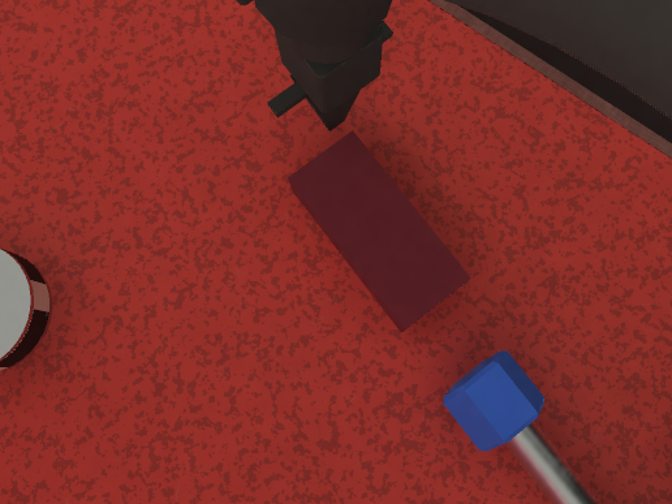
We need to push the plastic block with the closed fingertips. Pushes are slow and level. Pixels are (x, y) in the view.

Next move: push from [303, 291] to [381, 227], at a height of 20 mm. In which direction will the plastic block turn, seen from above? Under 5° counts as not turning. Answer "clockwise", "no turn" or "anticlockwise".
no turn
